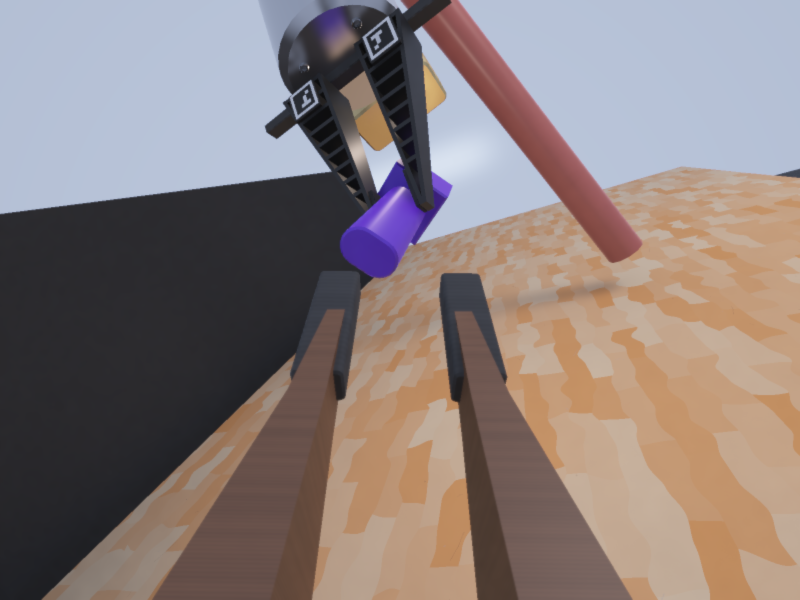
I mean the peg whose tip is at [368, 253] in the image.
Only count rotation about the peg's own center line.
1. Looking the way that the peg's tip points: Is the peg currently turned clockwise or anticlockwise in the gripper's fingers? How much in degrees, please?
clockwise, 26.1°
